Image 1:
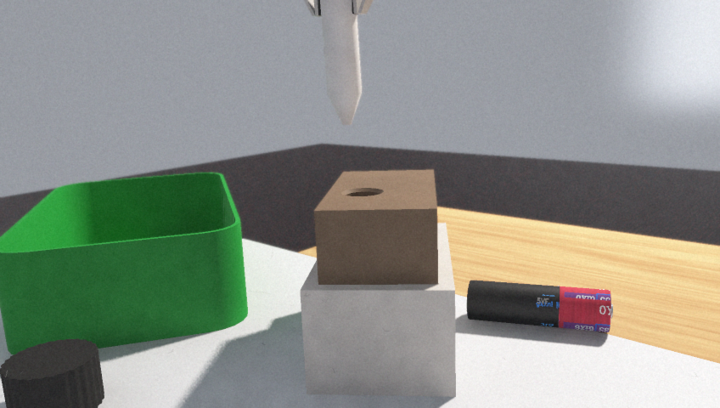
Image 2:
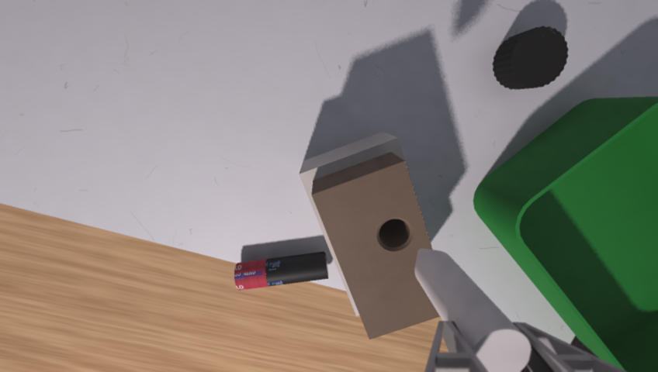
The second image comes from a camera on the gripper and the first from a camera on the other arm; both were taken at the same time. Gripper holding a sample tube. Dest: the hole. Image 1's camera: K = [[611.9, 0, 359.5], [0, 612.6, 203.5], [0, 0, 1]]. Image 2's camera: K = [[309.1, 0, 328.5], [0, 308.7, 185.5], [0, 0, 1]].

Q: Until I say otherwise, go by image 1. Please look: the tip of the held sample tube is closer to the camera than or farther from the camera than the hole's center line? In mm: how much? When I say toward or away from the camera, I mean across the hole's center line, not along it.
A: 3 mm closer
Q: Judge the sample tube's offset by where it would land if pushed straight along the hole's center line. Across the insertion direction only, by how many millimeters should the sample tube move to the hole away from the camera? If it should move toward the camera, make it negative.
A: +3 mm
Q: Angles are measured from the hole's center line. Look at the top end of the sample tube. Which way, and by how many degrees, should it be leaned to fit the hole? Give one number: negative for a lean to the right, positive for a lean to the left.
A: -2°
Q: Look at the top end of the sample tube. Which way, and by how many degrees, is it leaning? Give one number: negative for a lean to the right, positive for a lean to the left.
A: +2°
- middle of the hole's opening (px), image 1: (362, 192)
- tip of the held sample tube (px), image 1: (346, 124)
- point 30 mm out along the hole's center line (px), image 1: (359, 126)
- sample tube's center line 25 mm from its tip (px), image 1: (342, 67)
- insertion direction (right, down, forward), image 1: [0.04, 0.98, 0.22]
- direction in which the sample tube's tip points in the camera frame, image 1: [0.07, 0.97, 0.21]
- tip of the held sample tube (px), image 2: (421, 252)
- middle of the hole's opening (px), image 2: (395, 234)
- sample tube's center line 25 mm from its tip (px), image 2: (446, 285)
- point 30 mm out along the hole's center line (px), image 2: (411, 262)
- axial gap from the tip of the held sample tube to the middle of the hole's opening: 31 mm
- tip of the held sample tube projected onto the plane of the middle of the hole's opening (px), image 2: (402, 225)
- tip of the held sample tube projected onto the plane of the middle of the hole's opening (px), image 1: (349, 193)
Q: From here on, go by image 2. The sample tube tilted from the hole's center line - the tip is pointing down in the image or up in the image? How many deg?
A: 1° down
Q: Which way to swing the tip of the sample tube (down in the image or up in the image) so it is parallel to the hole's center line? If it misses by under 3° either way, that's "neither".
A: neither
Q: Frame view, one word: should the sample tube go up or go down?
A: down
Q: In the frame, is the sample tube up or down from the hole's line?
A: It's up from the line in the frame.
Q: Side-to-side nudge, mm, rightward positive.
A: -4 mm
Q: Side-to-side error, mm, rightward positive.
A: 4 mm
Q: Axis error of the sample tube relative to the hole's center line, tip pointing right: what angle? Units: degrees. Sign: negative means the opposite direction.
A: -2
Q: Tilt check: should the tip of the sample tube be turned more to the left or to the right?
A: right
